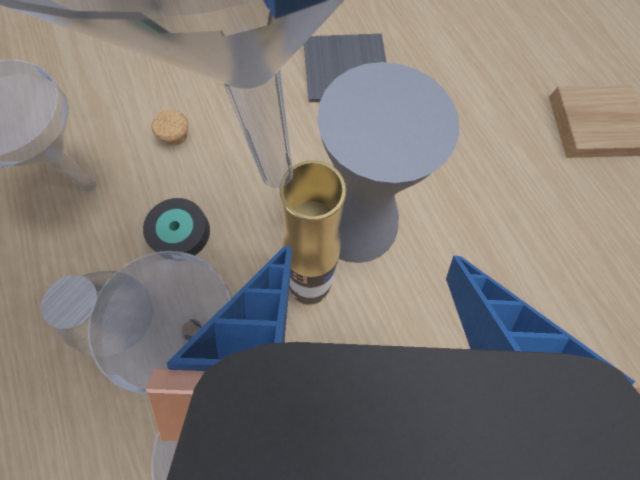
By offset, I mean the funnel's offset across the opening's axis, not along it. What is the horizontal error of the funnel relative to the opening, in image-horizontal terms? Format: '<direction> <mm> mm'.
left 11.1 mm
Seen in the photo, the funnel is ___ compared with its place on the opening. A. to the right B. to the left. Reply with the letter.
B
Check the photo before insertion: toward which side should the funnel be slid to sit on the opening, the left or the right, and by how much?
The right, 11.1 mm
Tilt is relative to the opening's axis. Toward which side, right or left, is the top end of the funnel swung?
left
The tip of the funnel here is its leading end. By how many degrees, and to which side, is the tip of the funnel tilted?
3° to the right
